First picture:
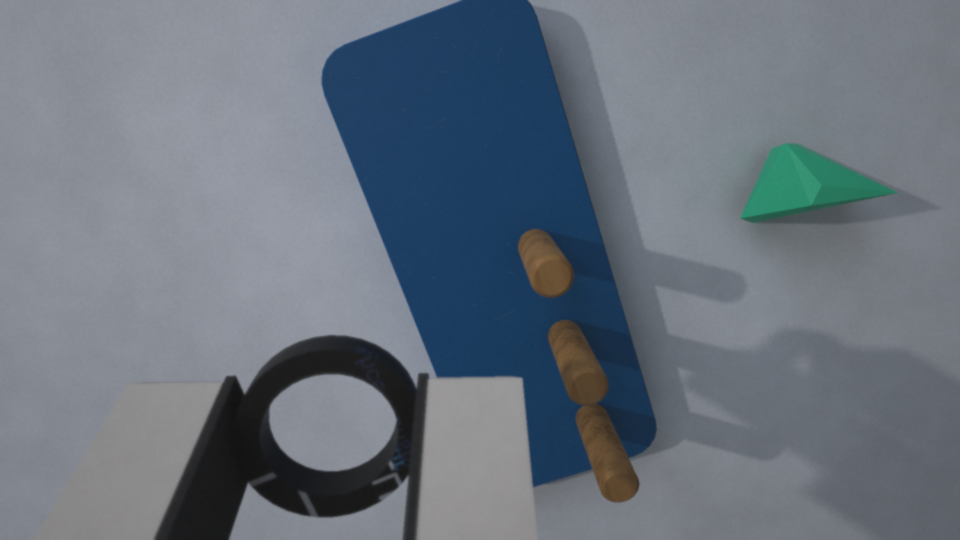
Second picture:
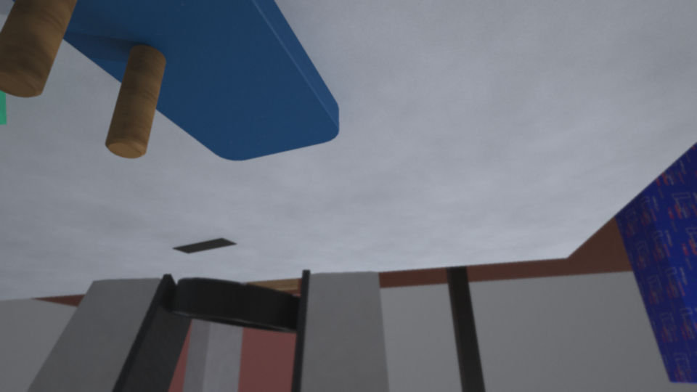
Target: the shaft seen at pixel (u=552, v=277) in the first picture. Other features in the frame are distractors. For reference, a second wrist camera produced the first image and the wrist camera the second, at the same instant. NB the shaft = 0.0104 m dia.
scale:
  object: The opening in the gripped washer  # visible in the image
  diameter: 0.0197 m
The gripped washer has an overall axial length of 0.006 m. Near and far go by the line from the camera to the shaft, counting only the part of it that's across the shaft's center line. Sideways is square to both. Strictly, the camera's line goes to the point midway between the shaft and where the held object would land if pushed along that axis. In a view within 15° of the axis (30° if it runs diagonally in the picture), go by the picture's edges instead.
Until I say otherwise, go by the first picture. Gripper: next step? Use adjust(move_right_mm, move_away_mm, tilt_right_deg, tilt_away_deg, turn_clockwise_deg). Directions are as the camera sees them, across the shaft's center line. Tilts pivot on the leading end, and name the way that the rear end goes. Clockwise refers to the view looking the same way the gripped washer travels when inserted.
adjust(39.8, -13.1, -9, 2, 0)
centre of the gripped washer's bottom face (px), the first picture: [334, 415]
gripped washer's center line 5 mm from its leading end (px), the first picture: [331, 431]
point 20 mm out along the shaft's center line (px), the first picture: [566, 304]
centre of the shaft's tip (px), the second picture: [125, 151]
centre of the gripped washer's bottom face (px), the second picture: [244, 292]
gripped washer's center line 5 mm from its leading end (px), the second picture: [239, 316]
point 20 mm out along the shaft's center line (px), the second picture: [109, 216]
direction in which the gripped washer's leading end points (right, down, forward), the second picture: [0.13, -0.91, 0.39]
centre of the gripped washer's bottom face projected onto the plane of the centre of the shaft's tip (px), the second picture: [258, 124]
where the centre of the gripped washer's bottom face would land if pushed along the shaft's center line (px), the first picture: [380, 322]

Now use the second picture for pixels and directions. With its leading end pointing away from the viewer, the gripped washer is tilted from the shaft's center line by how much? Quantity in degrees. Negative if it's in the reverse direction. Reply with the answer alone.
-5

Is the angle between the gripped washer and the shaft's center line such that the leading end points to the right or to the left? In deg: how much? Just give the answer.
8° right
